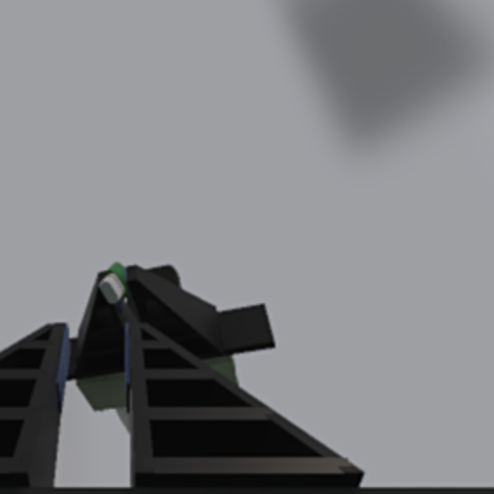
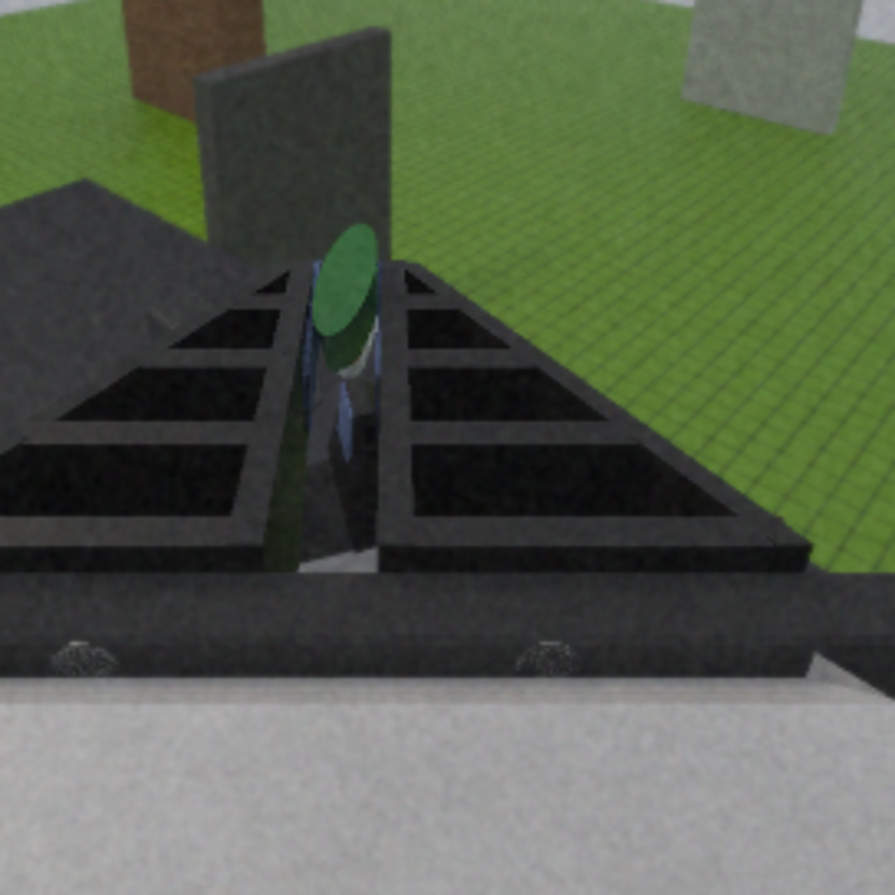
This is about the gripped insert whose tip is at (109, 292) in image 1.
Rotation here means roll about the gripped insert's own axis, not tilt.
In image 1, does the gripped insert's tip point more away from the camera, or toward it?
Toward
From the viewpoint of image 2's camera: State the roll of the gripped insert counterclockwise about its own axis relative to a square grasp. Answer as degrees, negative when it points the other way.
-19
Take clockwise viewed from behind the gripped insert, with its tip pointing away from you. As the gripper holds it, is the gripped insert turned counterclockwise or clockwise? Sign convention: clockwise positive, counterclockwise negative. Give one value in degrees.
19
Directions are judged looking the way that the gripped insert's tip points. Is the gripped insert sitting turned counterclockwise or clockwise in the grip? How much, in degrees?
Clockwise, 19°
